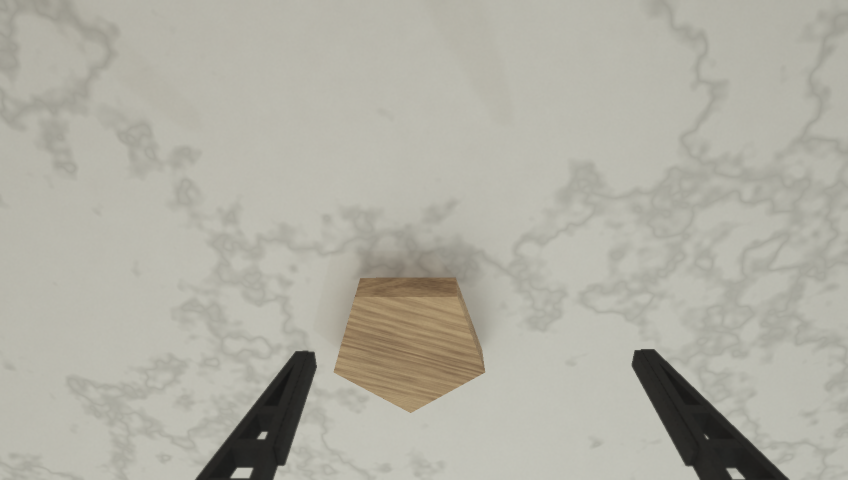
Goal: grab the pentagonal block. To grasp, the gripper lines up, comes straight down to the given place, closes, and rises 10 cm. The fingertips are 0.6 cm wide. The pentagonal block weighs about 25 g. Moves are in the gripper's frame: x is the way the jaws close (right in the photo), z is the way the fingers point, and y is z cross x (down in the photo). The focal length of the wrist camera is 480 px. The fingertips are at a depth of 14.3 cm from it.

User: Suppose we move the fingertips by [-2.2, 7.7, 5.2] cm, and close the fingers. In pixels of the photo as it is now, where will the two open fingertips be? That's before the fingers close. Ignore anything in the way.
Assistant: [313, 414] and [515, 414]

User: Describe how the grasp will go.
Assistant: The fingers miss it, and close on air.
